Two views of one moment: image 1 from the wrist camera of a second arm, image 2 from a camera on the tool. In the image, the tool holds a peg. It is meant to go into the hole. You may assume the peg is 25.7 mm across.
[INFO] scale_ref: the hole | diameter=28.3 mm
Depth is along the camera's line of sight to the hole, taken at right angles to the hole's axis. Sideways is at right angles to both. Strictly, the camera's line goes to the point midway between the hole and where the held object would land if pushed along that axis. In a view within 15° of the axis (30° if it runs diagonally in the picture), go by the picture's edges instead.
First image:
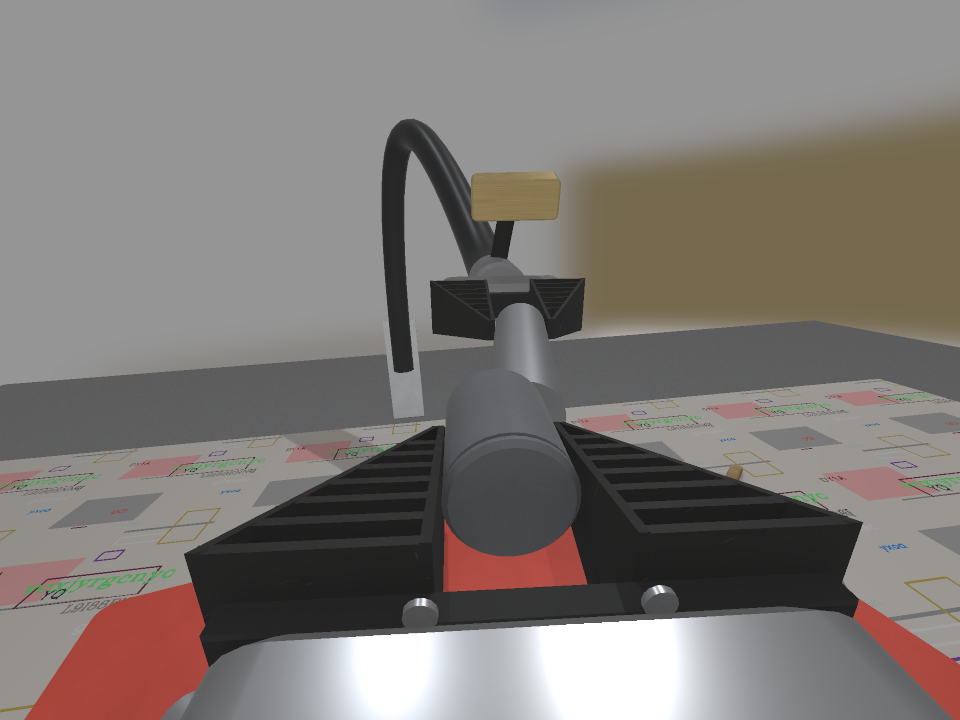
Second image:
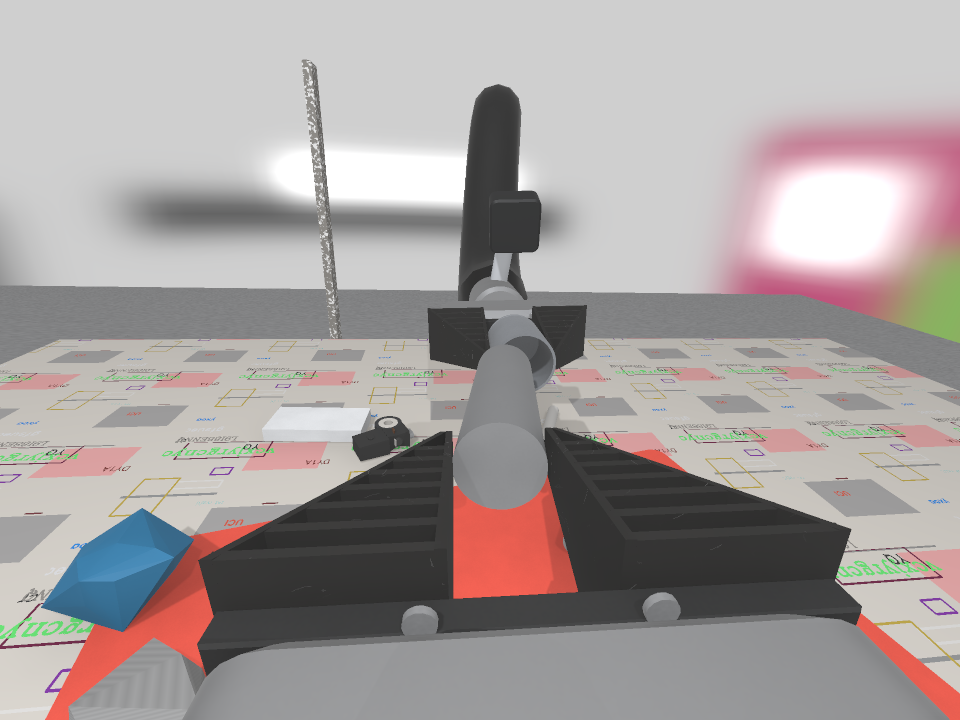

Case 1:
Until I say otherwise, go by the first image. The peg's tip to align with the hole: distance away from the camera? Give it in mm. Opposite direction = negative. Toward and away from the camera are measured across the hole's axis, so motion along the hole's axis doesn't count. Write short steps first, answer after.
The first image: tip at (525, 417), hole at (495, 414)
The second image: tip at (504, 370), hole at (524, 364)
Let g be the gap along the axis, d the offset away from the first image's camera, and s the offset to the right in the first image
s ≈ 9.1 mm
In the first image it looks -2.7 mm out along the axis: 0.45 g - 0.89 d + 0.07 s = -2.7
In the second image it looks -1.3 mm out along the axis: 0.36 g + 0.72 d - 0.59 s = -1.3
Solving: g = 1.9 mm, d = 4.7 mm
=> -4.7
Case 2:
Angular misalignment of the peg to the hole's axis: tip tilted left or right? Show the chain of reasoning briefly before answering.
Tip at (525, 417)
50 mm back along its center line: (521, 357)
If it were straight, that would be at (507, 364)
The difference has a component of 15.5 px right
At about 2.33 px/mm, that's 15.5 / 2.33 = 6.7 mm
Its tail end leans asin(6.7 / 50) = 8° that way, so its tip points left
=> left
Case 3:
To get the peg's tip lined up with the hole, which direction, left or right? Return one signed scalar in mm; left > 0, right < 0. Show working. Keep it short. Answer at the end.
Tip at (525, 417), hole at (495, 414)
Gap along the axis ≈ 1.9 mm
Pushed straight in, it lands at (526, 420)
Its miss has a component of 28.9 px right
Scale that way ≈ 3.18 px/mm
Offset = 28.9 / 3.18 = 9.1 mm
=> 9.1
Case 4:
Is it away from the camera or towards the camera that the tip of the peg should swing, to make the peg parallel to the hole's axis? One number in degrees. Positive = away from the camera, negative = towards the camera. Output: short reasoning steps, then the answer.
Tip at (525, 417)
50 mm back along its center line: (521, 357)
If it were straight, that would be at (507, 364)
The difference has a component of 3.3 px towards the camera
At about 2.17 px/mm, that's 3.3 / 2.17 = 1.5 mm
Its tail end leans asin(1.5 / 50) = 2° that way, so its tip points away from the camera
=> -2
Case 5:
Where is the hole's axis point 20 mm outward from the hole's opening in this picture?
(490, 389)
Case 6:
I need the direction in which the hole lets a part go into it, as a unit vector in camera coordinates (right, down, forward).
[0.05, 0.33, -0.94]
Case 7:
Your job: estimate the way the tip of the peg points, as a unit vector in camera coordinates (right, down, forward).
[-0.07, 0.39, -0.92]
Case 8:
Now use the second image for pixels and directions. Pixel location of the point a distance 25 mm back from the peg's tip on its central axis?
(503, 387)
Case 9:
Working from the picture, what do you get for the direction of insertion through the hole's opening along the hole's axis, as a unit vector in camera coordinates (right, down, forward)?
[-0.05, -0.31, 0.95]
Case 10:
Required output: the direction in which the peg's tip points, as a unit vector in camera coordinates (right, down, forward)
[0.07, -0.26, 0.96]
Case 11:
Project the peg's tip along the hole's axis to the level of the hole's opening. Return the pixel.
(503, 369)
